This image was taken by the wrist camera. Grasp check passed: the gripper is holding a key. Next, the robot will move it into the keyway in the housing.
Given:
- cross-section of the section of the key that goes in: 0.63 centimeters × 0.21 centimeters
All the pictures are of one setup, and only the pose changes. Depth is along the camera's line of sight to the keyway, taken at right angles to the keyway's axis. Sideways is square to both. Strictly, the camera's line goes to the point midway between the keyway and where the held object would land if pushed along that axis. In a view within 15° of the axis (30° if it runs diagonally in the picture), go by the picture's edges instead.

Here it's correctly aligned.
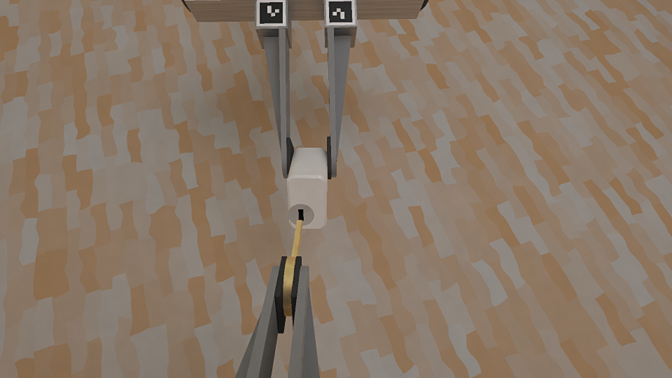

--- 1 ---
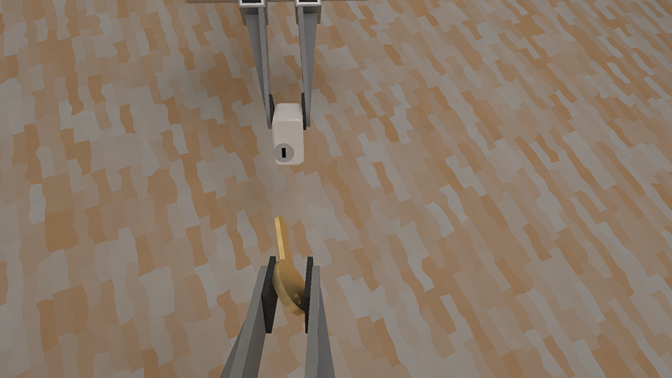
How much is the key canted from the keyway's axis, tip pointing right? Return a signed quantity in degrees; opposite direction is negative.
-9
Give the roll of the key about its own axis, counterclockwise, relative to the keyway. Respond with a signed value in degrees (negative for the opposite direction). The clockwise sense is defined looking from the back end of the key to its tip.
+32
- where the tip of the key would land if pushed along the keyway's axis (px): (284, 158)

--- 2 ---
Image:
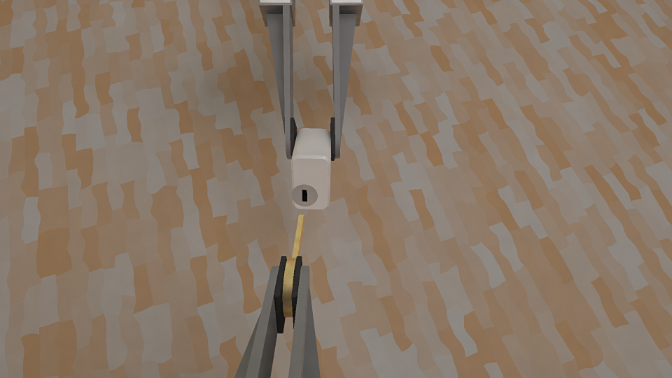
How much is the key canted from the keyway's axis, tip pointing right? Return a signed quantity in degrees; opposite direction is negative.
+1
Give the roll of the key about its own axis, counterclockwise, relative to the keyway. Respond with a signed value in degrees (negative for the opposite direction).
+1
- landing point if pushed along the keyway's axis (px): (304, 201)

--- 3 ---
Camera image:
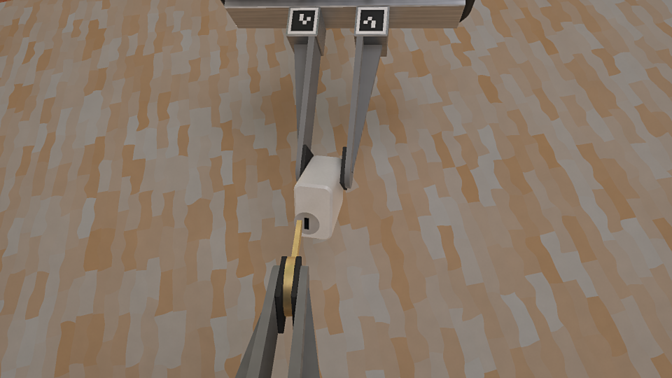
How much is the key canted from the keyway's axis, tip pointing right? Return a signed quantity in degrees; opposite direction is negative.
-11
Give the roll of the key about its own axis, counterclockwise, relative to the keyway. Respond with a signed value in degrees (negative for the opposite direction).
0
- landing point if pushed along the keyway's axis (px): (301, 218)

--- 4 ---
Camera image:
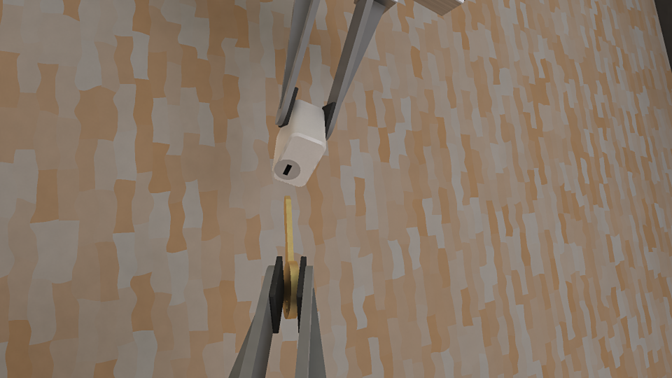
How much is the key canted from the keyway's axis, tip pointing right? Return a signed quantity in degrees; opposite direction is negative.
-6
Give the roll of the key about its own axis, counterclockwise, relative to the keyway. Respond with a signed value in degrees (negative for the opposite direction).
+12
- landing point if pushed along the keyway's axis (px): (289, 164)

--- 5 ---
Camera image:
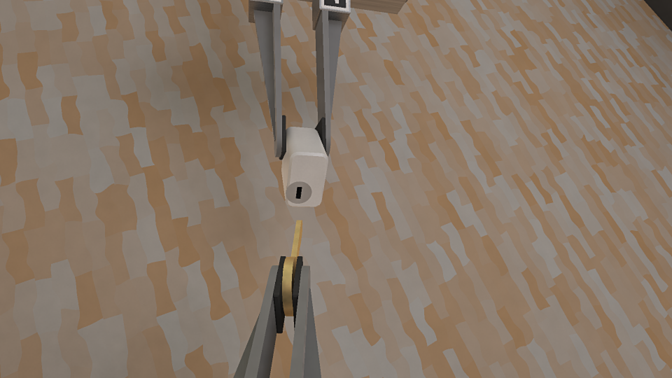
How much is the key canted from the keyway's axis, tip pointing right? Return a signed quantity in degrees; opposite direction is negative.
+10
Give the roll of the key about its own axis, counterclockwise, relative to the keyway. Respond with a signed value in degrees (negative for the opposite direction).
+11
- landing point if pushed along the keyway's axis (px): (297, 206)

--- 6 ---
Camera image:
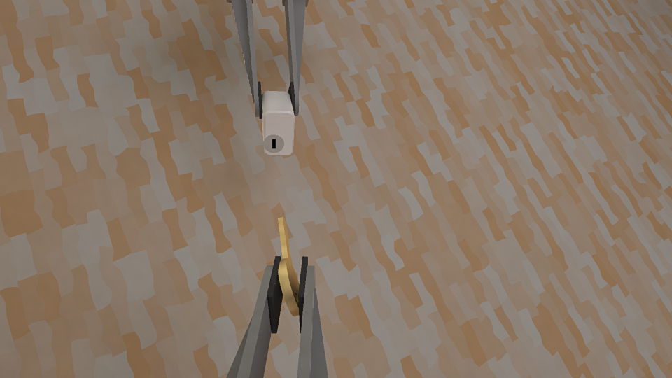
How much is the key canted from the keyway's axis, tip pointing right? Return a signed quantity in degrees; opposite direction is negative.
-1
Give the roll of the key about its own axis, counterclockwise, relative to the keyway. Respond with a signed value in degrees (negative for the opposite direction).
+19
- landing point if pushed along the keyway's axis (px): (274, 146)

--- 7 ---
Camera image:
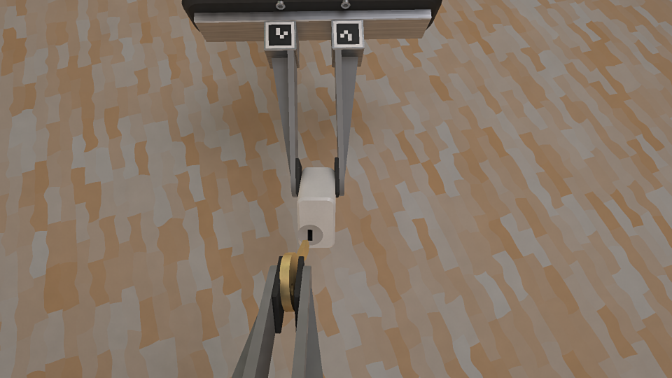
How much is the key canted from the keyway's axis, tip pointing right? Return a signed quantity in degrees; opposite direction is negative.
+6
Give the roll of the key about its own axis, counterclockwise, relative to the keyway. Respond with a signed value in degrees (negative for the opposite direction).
+7
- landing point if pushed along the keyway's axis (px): (307, 236)
